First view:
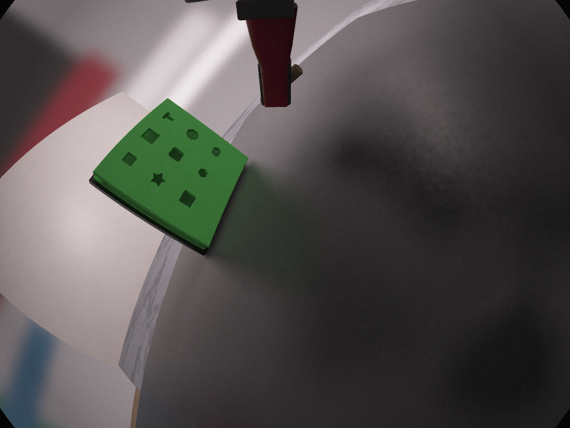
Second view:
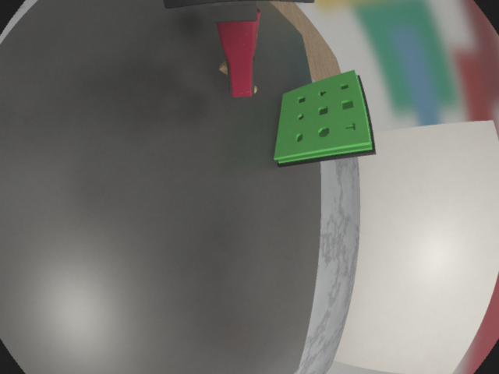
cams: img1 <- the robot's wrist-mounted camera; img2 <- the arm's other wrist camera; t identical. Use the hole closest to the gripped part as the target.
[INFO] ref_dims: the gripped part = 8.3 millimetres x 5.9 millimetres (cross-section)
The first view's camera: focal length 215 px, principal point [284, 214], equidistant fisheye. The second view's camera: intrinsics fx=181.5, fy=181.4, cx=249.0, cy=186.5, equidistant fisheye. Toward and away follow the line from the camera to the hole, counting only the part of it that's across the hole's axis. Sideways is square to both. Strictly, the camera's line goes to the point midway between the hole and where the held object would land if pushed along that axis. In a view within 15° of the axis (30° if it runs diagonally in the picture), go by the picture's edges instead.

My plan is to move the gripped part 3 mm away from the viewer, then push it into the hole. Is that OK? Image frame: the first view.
No. Turn the gripped part 15° clockwise, as seen from its tail end. Then make that move, and push it straight in.
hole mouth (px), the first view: [216, 151]
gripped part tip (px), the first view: [263, 101]
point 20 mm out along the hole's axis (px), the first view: [229, 136]
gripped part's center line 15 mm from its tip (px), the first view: [281, 84]
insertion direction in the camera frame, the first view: [-0.67, 0.33, 0.67]
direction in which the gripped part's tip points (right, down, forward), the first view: [-0.67, 0.33, 0.66]
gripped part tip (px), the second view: [253, 91]
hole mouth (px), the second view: [299, 137]
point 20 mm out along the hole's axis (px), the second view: [287, 125]
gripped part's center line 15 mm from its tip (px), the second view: [238, 77]
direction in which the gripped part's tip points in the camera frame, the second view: [0.68, 0.31, 0.66]
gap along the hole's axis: 61 mm
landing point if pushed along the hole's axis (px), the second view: [299, 135]
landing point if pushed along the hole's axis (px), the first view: [215, 154]
